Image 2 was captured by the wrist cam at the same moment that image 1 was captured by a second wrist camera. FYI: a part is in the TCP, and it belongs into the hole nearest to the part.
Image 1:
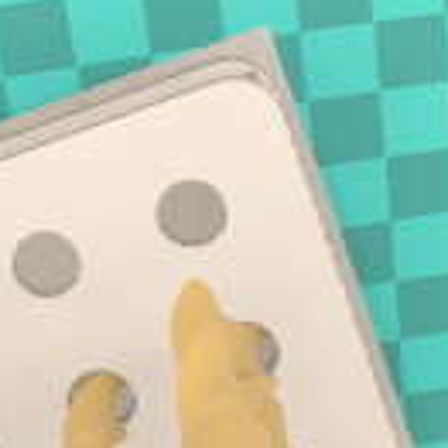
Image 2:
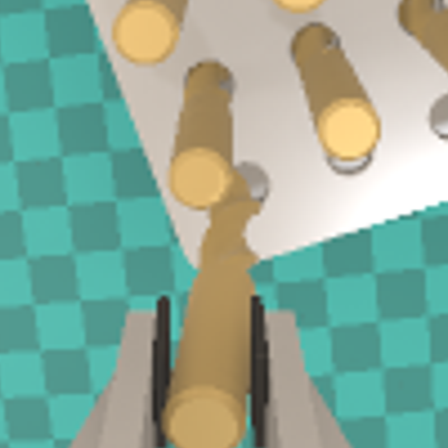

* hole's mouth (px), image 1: x=191, y=214
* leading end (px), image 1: x=204, y=309
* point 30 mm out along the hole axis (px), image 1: x=190, y=264
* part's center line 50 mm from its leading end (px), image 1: x=224, y=442
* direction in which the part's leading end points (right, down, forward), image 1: [-0.01, -0.28, 0.96]
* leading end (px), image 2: x=238, y=190
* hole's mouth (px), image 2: x=245, y=186
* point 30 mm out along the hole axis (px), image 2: x=246, y=232
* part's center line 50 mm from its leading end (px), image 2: x=224, y=287
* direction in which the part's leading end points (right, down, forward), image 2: [0.14, -0.27, 0.95]
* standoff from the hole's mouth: 26.5 mm
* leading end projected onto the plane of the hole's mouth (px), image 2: x=237, y=154
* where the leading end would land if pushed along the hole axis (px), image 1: x=203, y=261

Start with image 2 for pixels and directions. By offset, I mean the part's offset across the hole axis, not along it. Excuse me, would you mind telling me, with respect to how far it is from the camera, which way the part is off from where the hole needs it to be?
Too near the camera

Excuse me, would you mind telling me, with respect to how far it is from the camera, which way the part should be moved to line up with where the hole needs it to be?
Farther from the camera

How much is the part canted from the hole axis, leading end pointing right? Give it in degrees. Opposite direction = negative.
3
